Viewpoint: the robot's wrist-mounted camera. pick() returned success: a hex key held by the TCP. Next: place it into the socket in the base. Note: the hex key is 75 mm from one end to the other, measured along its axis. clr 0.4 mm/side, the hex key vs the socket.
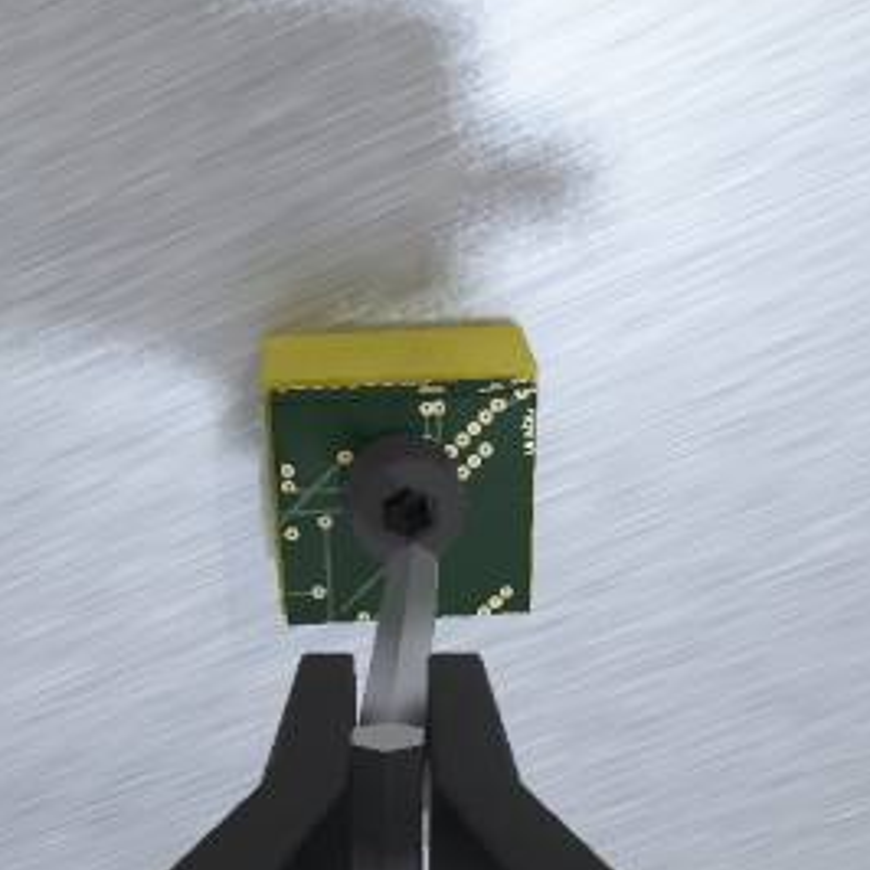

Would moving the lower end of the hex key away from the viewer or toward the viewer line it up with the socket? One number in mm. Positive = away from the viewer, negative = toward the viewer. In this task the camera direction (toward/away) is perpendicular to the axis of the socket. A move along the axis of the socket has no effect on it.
-1.7
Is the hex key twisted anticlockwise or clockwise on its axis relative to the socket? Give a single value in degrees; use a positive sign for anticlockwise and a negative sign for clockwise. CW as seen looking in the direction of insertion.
-1
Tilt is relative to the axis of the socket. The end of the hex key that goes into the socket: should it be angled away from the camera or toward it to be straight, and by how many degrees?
Toward the camera, 14°
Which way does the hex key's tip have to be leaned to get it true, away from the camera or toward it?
Toward
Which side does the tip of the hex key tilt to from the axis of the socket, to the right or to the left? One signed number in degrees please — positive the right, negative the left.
4
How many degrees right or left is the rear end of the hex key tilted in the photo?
4° left.
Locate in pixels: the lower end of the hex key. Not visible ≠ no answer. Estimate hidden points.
(414,568)
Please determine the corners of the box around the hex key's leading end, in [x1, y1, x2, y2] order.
[394, 547, 434, 589]
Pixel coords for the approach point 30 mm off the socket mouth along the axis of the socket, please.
(424,623)
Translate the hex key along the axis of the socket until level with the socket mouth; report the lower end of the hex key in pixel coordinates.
(407,526)
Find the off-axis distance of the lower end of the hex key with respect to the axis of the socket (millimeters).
1.7 mm
